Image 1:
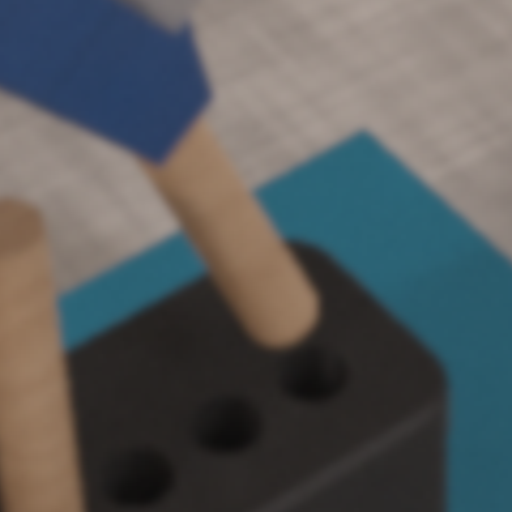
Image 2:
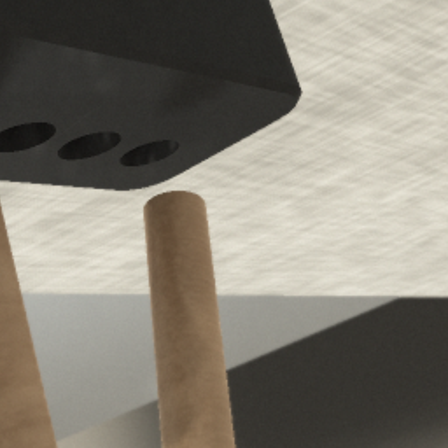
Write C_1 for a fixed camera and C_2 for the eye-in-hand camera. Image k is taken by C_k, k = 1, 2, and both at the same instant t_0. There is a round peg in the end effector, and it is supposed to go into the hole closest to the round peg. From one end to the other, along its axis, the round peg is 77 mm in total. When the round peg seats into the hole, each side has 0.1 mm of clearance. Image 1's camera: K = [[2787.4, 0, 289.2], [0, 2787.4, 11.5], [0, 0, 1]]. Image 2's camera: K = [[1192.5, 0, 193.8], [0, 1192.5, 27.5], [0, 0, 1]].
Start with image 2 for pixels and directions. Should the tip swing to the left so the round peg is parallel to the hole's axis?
Yes
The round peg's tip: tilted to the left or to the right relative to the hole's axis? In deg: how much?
Right, 9 degrees
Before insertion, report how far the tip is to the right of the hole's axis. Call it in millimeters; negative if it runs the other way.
1.0
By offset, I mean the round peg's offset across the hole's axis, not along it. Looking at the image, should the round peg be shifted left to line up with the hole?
Yes
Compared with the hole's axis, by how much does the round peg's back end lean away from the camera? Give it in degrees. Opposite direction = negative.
-17
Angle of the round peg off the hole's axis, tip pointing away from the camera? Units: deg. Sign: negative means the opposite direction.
17
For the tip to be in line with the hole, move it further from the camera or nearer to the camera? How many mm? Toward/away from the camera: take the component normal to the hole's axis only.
Further, 2.8 mm
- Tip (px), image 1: (281,312)
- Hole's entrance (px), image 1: (312,374)
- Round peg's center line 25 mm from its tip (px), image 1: (193,176)
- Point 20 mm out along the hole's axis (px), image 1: (307,237)
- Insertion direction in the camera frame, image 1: [0.03, 0.74, 0.67]
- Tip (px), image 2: (174,208)
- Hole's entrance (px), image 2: (149,153)
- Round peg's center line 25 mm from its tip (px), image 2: (195,416)
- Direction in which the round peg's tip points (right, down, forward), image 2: [-0.10, -0.75, 0.66]
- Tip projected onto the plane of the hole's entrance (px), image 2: (155,143)
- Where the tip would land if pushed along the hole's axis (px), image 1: (284,367)
